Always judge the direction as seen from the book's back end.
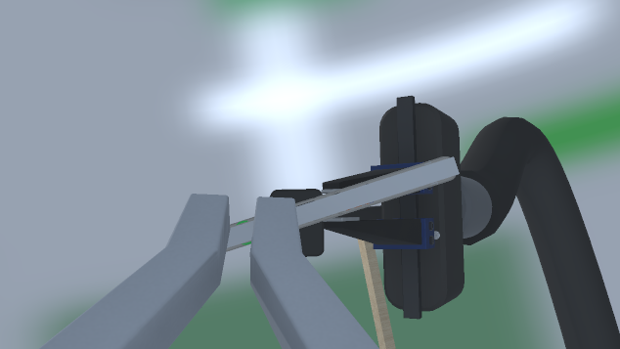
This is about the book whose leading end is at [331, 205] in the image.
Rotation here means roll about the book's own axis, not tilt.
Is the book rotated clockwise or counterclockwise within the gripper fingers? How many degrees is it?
clockwise, 16°
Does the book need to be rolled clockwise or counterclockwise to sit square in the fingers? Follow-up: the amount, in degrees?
counterclockwise, 16°
